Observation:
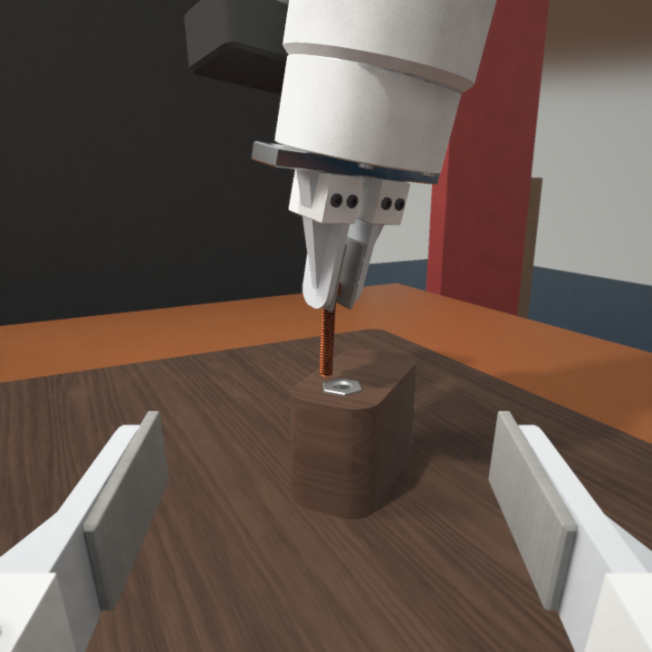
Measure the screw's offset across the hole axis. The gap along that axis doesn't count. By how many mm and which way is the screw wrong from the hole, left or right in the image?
7.0 mm left

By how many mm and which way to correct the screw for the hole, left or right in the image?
7.0 mm right

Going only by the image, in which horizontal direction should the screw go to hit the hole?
Rightward

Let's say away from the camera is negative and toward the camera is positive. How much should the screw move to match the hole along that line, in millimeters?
+4.0 mm

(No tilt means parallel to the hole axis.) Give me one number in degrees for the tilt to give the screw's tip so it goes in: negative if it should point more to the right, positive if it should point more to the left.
-2°

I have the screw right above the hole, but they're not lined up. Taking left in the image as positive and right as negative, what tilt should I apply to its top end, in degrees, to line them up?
2°
